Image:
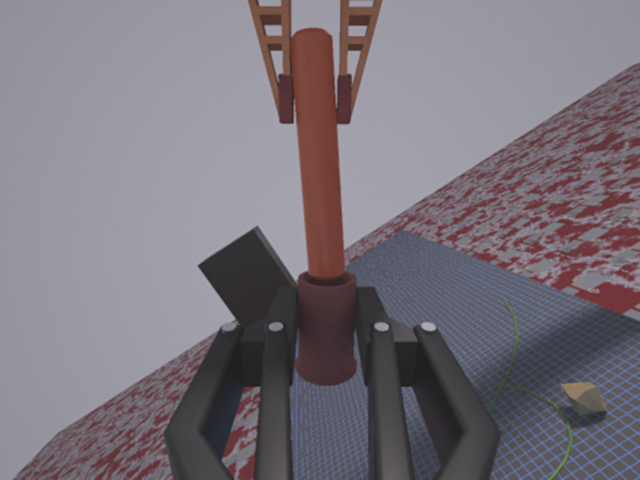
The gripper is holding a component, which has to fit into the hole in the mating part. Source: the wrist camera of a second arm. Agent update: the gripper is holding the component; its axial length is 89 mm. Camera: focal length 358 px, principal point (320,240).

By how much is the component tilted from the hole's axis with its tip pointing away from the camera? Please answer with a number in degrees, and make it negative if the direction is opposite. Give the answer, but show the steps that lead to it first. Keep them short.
If it were straight, the component would be seen about 70° from end-on
It's seen about 70° from end-on
Its rear end leans 70 - 70 = 0°
Final answer: 0
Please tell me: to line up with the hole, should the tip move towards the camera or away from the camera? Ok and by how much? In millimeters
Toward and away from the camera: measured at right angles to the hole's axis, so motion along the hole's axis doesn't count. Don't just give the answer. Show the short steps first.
Tip at (327,275), hole at (327,277)
Gap along the axis ≈ 1.0 mm
Pushed straight in, it lands at (327,277)
Its miss has a component of 0.1 px towards the camera
Scale that way ≈ 0.86 px/mm
Offset = 0.1 / 0.86 = 0.1 mm
Final answer: 0.1 mm away
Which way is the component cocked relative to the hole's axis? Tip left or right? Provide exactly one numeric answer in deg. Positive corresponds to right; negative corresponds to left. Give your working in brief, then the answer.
Tip at (327,275)
50 mm back along its center line: (318,148)
If it were straight, that would be at (328,148)
The difference has a component of 10.2 px left
At about 2.69 px/mm, that's 10.2 / 2.69 = 3.8 mm
Its rear end leans asin(3.8 / 50) = 4° that way, so its tip points right
Final answer: 4
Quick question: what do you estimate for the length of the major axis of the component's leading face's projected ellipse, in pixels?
27
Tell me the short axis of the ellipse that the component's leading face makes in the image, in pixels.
9
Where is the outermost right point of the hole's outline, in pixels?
(346,278)
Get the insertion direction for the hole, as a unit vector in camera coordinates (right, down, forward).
[-0.01, 0.97, 0.25]
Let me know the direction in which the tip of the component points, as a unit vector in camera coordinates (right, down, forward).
[0.07, 0.97, 0.24]
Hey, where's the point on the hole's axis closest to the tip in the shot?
(327,275)
